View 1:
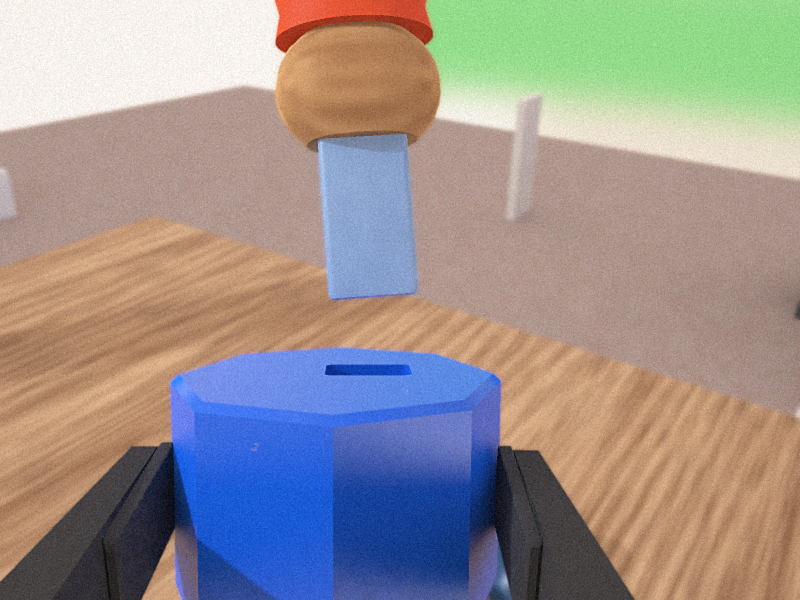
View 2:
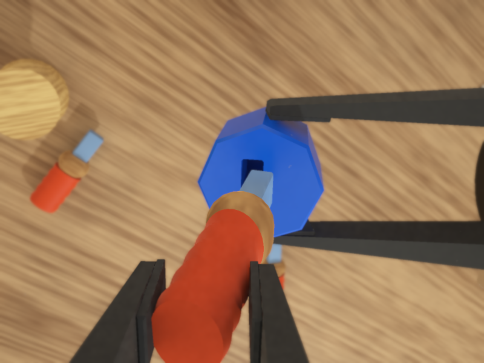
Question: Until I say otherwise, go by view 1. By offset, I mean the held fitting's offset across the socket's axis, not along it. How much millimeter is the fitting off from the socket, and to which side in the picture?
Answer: 1 mm to the right
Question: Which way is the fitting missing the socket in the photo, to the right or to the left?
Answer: It's missing it to the right.
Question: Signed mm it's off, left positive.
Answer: -1 mm
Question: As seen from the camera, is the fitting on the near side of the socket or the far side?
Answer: near
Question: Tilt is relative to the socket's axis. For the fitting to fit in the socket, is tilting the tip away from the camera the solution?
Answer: Yes
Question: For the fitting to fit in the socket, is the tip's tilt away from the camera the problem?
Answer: No
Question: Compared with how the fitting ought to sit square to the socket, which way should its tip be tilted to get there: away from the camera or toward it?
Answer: Away from the camera
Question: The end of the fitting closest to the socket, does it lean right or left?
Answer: It leans right.
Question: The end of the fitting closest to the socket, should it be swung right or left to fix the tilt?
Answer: It should be swung left.
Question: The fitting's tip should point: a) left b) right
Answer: a
